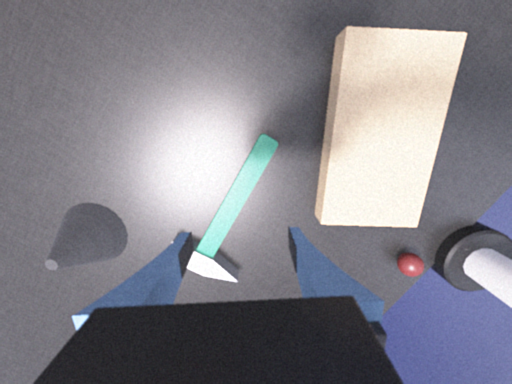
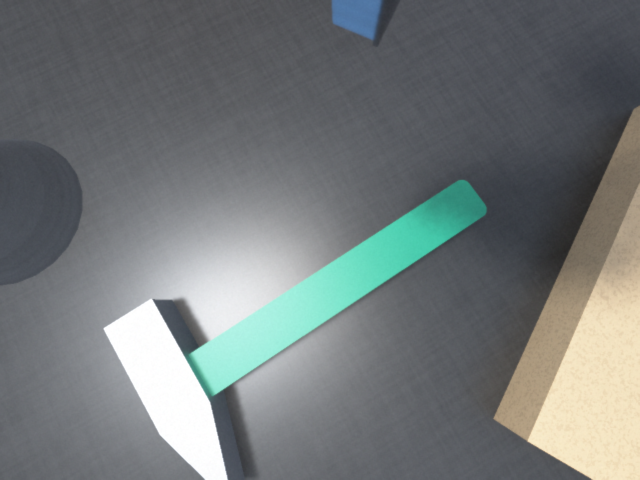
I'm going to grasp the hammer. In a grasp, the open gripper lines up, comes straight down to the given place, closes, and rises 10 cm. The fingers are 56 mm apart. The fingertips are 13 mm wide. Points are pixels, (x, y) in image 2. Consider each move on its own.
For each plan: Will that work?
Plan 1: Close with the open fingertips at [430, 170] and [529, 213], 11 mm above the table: No
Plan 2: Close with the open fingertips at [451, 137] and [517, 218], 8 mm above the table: No
